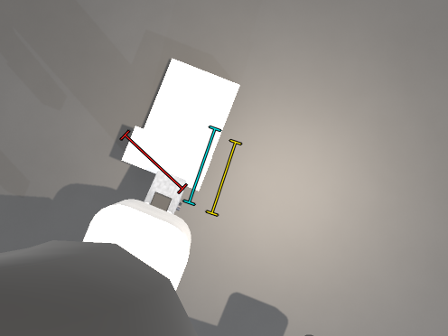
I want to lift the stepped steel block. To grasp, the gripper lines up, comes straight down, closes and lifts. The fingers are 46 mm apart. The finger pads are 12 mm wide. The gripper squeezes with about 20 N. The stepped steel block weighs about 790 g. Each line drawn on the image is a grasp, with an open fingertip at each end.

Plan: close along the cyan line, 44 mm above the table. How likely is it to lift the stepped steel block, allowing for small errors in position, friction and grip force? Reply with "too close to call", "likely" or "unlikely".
likely
